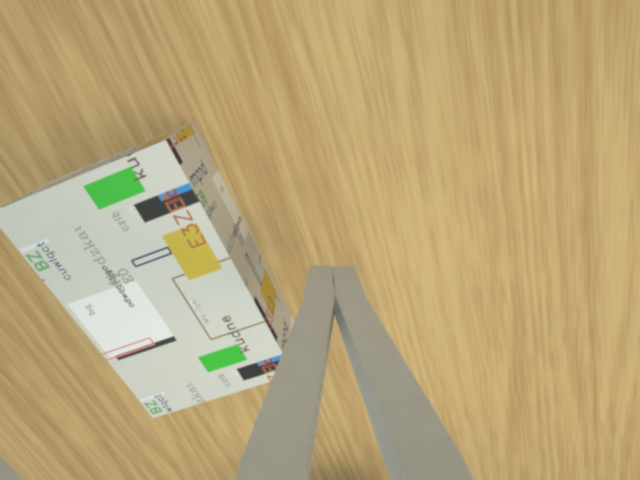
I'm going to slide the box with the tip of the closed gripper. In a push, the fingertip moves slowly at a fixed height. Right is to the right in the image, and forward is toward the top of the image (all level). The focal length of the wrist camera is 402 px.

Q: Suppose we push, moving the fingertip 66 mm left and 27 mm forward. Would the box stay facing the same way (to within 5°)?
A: No.
